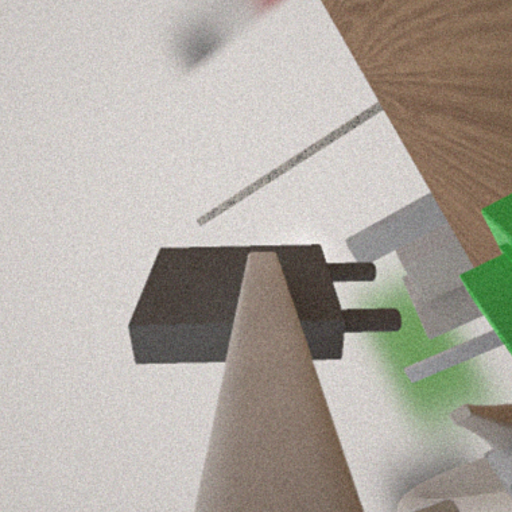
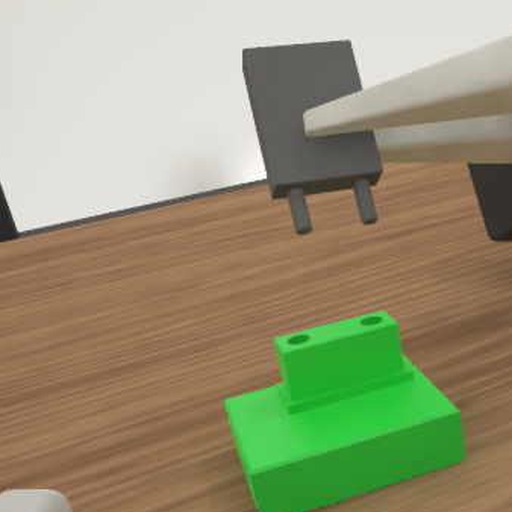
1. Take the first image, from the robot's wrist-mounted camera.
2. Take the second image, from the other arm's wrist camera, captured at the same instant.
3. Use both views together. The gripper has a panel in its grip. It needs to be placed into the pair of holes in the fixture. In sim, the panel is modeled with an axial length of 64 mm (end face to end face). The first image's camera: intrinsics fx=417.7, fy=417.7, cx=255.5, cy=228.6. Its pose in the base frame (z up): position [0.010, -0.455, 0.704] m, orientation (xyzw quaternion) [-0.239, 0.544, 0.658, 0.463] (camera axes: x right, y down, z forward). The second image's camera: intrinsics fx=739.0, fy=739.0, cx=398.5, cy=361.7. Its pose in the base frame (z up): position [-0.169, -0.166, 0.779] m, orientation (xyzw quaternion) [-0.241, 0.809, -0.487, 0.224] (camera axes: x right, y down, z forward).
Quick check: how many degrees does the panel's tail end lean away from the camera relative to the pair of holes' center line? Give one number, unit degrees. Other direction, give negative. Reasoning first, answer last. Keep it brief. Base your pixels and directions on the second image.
If it were straight, the panel would be seen about 76° from end-on
It's seen about 110° from end-on
Its tail end leans 110 - 76 = 34° away from the camera, so its tip points towards the camera
=> +34
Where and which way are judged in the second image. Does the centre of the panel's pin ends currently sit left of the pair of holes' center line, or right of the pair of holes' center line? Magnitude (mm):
6.1 mm right
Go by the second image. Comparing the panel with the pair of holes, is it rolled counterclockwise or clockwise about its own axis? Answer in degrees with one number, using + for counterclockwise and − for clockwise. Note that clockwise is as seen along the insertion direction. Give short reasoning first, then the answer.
Across its tip, its midline runs from (296, 233) to (378, 221)
Matched to the pair of holes, that would run from (296, 233) to (377, 221)
So it's rolled about 1° clockwise
=> -1
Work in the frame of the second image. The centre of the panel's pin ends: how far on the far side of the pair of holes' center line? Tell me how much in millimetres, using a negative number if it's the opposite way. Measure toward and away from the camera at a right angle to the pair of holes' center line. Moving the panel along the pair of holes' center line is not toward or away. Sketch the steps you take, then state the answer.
The second image: tip at (337, 227), pair of holes at (335, 330)
The first image: tip at (385, 293), pair of holes at (487, 318)
Let g be the gap along the axis, d the offset away from the second image's camera, and s the offset to the right in the second image
s ≈ 6.1 mm
In the second image it looks 33.2 mm out along the axis: 0.93 g + 0.37 d - 0.01 s = 33.2
In the first image it looks -16.0 mm across the axis (down is positive): -0.54 d + 0.84 s = -16.0
Solving: g = 20.2 mm, d = 39.1 mm
=> +39.1
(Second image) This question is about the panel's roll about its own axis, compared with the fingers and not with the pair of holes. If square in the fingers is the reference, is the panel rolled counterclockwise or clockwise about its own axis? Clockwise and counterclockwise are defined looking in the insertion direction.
counterclockwise
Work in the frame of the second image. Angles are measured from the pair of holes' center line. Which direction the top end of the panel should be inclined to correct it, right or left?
It should be inclined to the right.
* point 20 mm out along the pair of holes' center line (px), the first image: (428, 345)
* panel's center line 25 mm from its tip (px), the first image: (292, 295)
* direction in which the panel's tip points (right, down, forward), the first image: [1.00, -0.02, 0.00]
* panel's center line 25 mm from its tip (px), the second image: (320, 157)
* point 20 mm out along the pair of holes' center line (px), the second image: (323, 265)
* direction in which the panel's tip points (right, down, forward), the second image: [0.24, 0.96, -0.15]
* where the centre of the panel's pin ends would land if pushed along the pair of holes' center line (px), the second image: (347, 284)
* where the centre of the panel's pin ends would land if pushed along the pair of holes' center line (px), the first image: (457, 257)
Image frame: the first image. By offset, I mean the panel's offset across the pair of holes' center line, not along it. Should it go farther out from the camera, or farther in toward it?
Farther out from the camera, 35.1 mm.
